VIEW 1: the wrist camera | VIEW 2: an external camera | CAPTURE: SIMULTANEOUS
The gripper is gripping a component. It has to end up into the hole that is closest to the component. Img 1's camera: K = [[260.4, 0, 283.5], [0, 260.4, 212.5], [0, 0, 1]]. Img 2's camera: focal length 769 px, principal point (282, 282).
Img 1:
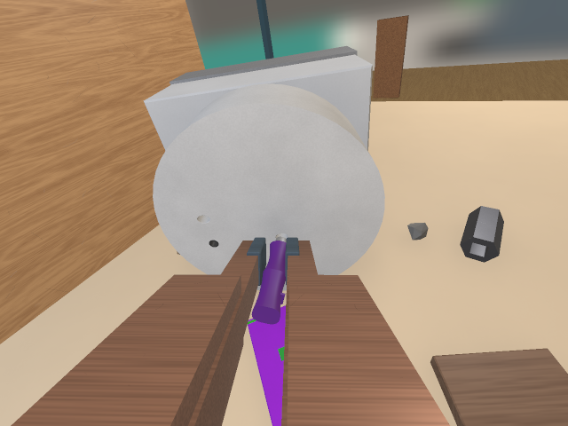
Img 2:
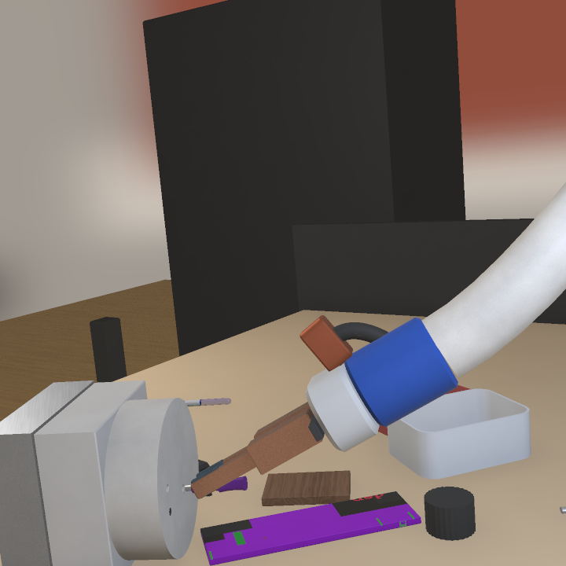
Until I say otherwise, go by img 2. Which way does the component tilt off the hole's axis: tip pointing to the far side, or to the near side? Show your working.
If it were straight, the component would be seen about 75° from end-on
It's seen about 68° from end-on
Its tail end leans 75 - 68 = 7° to the near side, so its tip points to the far side
Final answer: far side
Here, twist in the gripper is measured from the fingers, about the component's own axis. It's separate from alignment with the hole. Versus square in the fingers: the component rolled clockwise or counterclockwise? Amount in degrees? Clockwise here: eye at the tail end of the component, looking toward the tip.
clockwise, 11 deg
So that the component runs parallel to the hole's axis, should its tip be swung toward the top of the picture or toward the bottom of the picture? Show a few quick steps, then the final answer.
Tip at (186, 488)
50 mm back along its center line: (243, 483)
If it were straight, that would be at (245, 486)
The difference has a component of 2.8 px toward the top of the picture
At about 1.26 px/mm, that's 2.8 / 1.26 = 2.2 mm
Its tail end leans asin(2.2 / 50) = 3° that way, so its tip points toward the bottom of the picture
Final answer: up
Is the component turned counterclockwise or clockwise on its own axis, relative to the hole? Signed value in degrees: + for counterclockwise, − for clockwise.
-18
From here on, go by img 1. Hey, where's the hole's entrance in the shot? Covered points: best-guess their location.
(281, 236)
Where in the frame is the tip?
(281, 240)
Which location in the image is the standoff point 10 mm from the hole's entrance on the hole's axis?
(281, 248)
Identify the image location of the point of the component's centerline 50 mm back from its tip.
(266, 312)
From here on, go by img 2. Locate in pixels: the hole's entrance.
(183, 488)
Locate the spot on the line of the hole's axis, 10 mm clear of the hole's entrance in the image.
(194, 487)
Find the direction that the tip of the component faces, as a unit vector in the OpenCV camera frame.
[-0.96, 0.14, 0.23]
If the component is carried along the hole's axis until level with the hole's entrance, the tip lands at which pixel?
(183, 488)
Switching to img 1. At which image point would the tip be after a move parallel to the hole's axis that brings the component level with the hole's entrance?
(281, 237)
